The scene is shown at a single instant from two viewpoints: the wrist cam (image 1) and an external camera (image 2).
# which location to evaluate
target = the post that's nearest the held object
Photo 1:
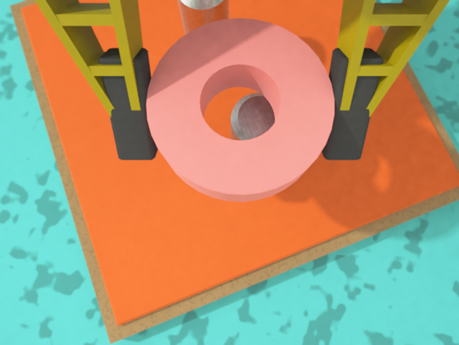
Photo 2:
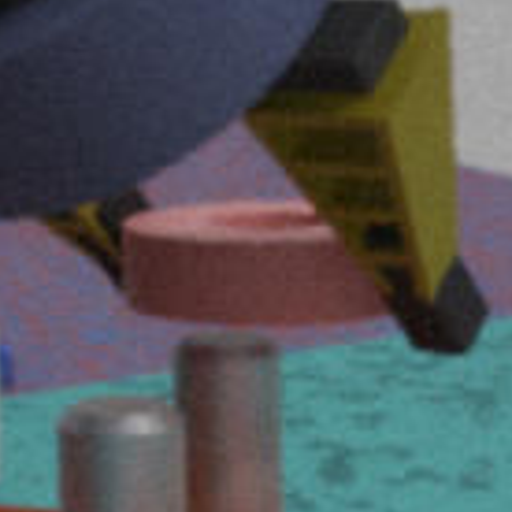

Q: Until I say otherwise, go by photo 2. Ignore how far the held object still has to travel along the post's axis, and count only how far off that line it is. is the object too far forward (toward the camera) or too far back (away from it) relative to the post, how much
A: too far forward, 1.2 mm

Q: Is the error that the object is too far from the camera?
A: No

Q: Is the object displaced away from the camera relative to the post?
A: No

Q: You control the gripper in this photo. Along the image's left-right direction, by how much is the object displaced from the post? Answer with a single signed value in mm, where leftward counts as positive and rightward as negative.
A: -6.8 mm

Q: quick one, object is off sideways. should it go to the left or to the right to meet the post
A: to the left

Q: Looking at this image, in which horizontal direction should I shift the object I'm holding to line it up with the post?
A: To the left.
